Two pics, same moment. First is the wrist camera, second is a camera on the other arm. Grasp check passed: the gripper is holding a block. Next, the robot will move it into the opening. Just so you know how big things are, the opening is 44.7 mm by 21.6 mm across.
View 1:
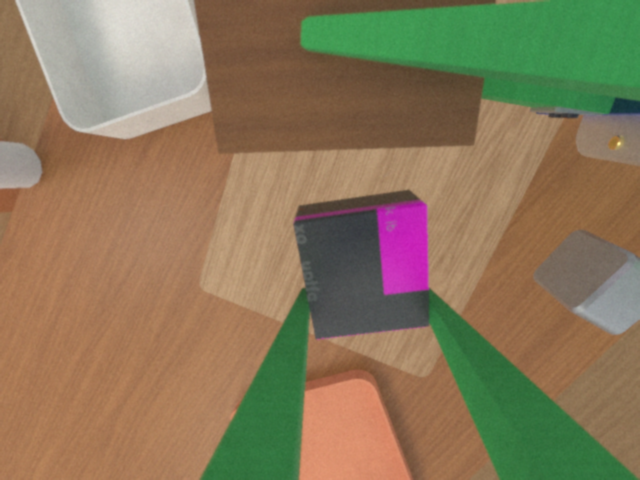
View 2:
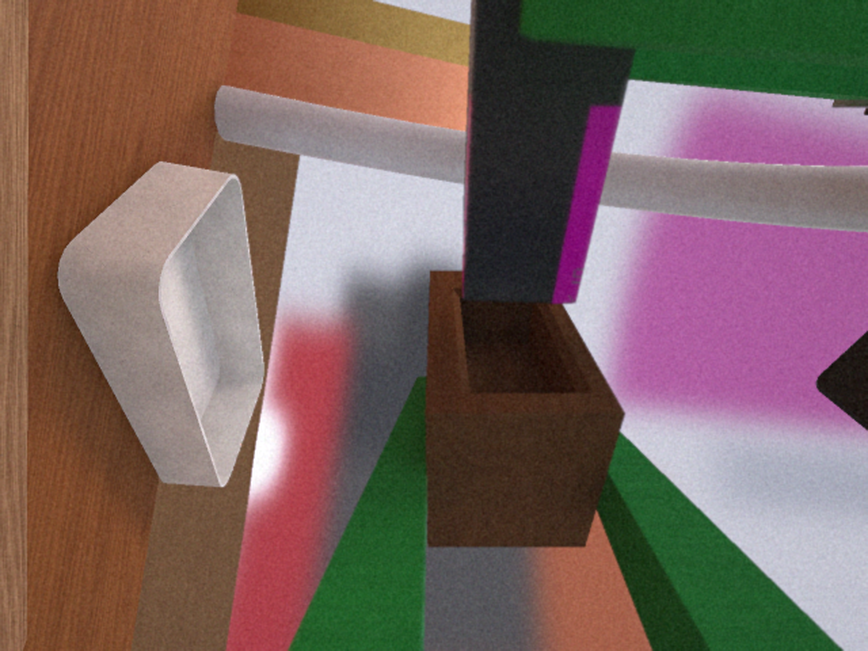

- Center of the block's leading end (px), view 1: (355, 203)
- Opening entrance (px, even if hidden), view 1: (355, 143)
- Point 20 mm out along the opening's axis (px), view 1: (355, 205)
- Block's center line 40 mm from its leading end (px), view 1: (366, 301)
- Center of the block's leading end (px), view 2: (508, 251)
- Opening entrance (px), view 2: (508, 330)
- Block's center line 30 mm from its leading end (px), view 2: (525, 95)
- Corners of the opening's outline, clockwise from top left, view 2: (459, 291), (534, 291), (579, 386), (470, 386)
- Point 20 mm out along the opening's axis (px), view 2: (516, 251)
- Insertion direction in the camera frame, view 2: [0.00, 0.86, 0.51]
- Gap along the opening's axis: 20.1 mm
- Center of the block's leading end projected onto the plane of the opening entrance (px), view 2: (500, 330)
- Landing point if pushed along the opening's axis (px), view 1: (356, 143)

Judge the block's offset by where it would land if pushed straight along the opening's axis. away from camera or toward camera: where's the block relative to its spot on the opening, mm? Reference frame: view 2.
toward camera, 0.6 mm

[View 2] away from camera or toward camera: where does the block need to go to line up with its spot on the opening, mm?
away from camera, 0.6 mm

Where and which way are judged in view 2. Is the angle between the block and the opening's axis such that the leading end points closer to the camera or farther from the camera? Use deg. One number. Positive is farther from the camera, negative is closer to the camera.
6

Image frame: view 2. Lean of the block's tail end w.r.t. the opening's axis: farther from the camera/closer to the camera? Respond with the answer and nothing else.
Closer

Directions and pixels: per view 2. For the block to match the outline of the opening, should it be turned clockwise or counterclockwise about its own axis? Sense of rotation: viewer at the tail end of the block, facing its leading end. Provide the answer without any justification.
Counterclockwise

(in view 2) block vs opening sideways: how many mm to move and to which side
1.8 mm, right

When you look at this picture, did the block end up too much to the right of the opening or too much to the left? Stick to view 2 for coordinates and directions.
left
